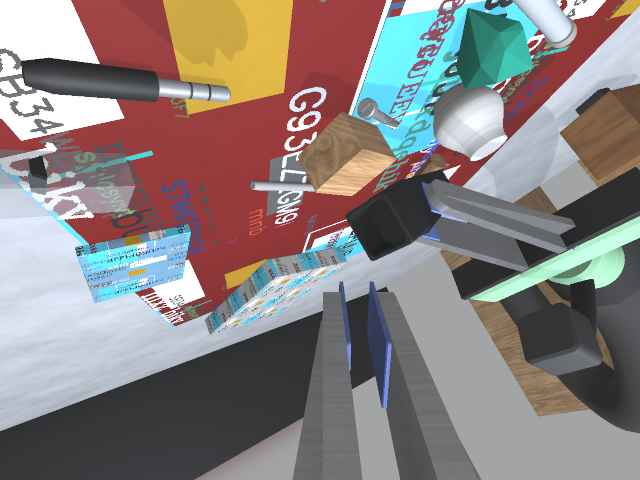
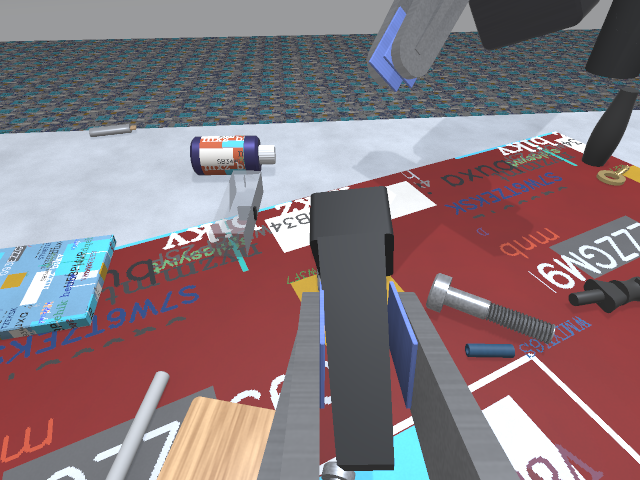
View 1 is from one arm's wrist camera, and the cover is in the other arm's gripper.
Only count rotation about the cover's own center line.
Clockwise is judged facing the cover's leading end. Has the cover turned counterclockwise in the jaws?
No
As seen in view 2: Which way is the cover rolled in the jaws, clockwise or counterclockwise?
Counterclockwise
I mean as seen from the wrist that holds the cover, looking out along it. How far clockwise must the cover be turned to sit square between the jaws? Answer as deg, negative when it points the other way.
9
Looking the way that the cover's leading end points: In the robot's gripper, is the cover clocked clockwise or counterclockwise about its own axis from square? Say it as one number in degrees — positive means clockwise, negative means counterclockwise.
-9
